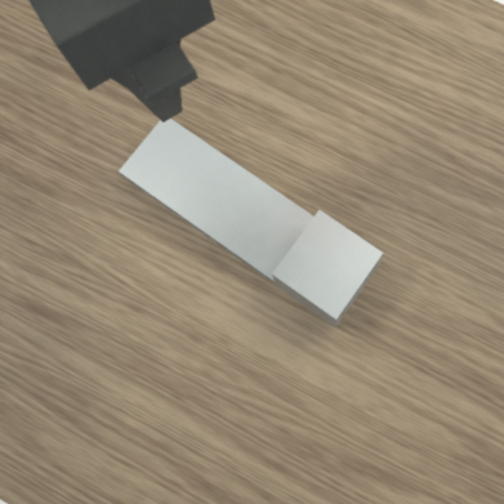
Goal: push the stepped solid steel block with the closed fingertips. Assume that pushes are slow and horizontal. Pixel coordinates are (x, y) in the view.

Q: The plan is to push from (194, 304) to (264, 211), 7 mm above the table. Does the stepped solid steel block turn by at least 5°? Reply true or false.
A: true
